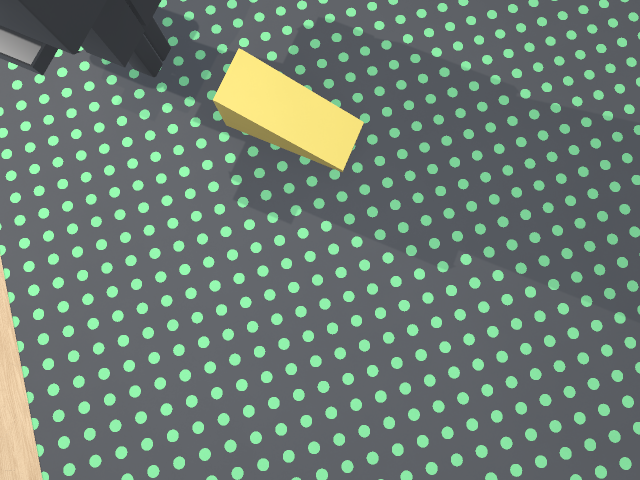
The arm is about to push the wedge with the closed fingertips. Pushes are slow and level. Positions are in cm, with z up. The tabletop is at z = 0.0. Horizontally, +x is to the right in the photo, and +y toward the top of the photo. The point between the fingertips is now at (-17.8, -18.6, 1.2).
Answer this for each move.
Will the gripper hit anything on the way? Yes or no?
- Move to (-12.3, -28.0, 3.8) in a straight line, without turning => No
